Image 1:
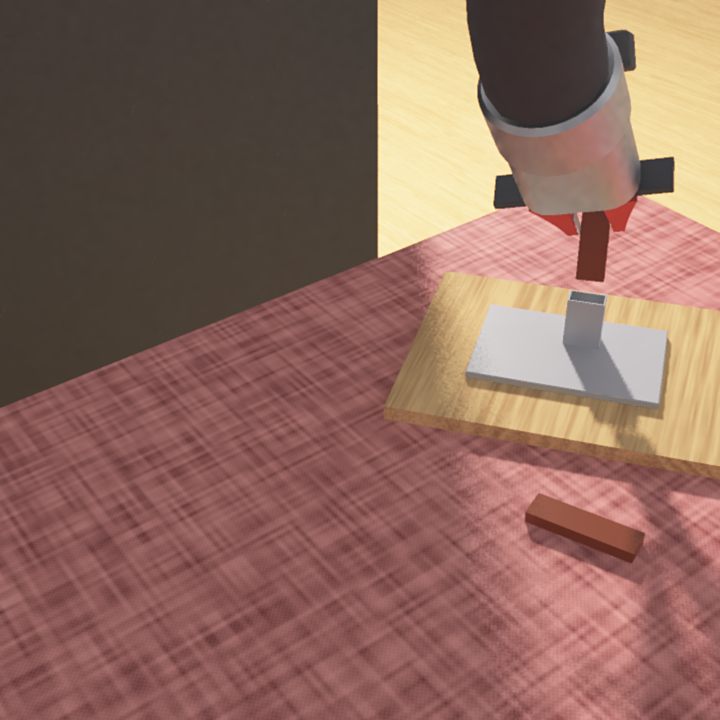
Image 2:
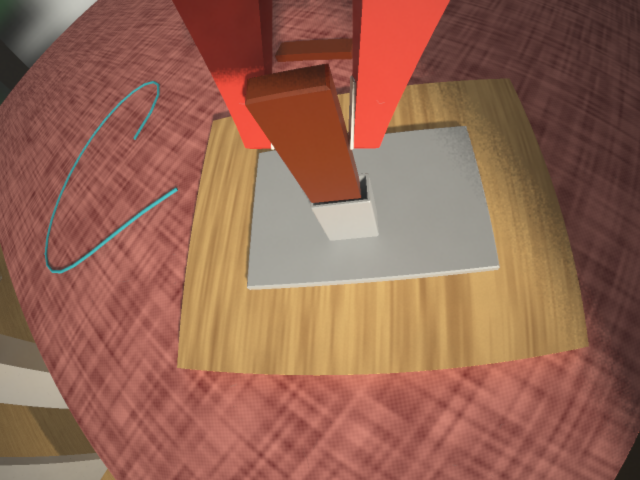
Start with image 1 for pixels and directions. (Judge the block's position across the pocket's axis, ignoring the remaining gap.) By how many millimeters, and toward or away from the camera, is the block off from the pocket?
6.4 mm away from the camera.
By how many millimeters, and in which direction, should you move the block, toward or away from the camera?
6.4 mm toward the camera
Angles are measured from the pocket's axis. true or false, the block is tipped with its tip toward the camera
true
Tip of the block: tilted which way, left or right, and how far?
2° to the right
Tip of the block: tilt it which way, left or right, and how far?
2° to the left
